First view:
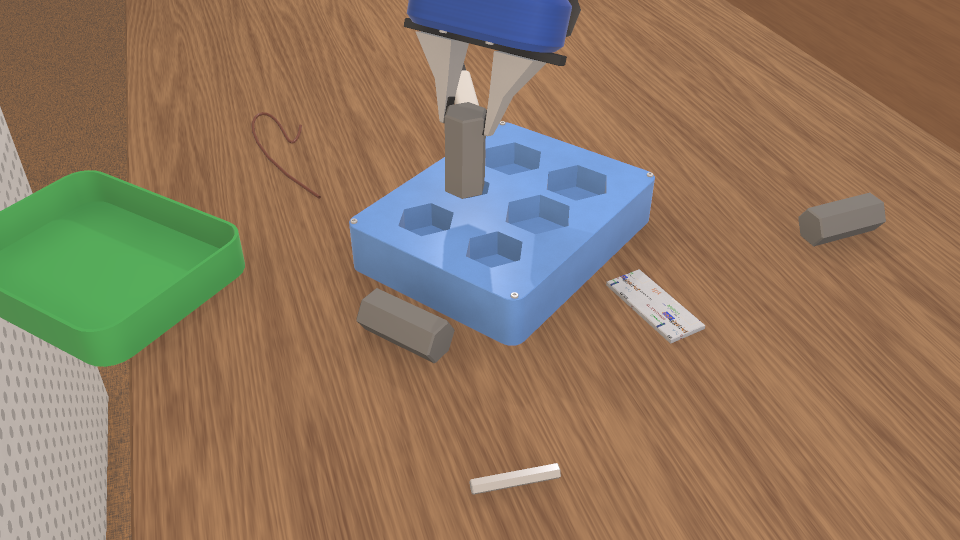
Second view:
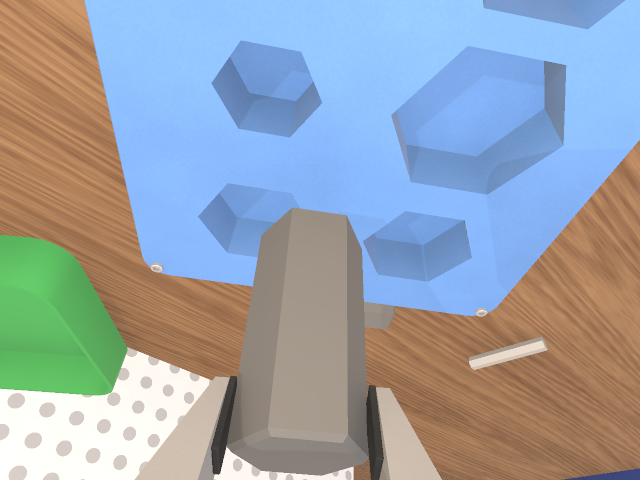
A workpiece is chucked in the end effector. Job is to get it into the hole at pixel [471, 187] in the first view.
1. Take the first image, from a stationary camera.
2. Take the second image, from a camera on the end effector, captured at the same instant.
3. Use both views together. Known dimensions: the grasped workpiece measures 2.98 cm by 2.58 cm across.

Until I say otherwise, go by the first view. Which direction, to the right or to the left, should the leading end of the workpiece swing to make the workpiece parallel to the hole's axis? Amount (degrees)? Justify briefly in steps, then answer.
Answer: Leading end at (465, 188)
50 mm back along its center line: (465, 124)
If it were straight, that would be at (464, 124)
The difference has a component of 1.4 px to the right
At about 1.5 px/mm, that's 1.4 / 1.5 = 0.9 mm
Its tail end leans asin(0.9 / 50) = 1° that way, so its leading end points to the left
Answer: right, 1°

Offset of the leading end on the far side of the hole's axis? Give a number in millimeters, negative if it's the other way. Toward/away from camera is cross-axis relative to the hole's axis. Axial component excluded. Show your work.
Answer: The first view: leading end at (465, 188), hole at (471, 187)
The second view: leading end at (312, 239), hole at (267, 93)
Let g be the gap along the axis, d the offset away from the first view's camera, and s the offset to the right in the first view
s ≈ -4.6 mm
In the first view it looks -0.9 mm out along the axis: 0.85 g + 0.53 d = -0.9
In the second view it looks 35.6 mm out along the axis: 0.52 g - 0.59 d - 0.61 s = 35.6
Solving: g = 21.7 mm, d = -36.5 mm
Answer: -36.5

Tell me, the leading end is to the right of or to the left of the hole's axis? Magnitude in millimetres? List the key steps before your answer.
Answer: Leading end at (465, 188), hole at (471, 187)
Gap along the axis ≈ 21.7 mm
Pushed straight in, it lands at (465, 214)
Its miss has a component of 6.3 px to the left
Scale that way ≈ 1.36 px/mm
Offset = 6.3 / 1.36 = 4.6 mm
Answer: left, 4.6 mm
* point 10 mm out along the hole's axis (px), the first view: (471, 175)
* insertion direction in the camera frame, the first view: [0.00, 0.79, 0.61]
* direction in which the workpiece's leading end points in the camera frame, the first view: [-0.02, 0.79, 0.61]
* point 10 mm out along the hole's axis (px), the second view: (262, 113)
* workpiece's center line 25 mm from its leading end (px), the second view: (307, 311)
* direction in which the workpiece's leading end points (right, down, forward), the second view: [0.03, -0.75, 0.66]
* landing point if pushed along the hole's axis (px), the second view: (316, 189)
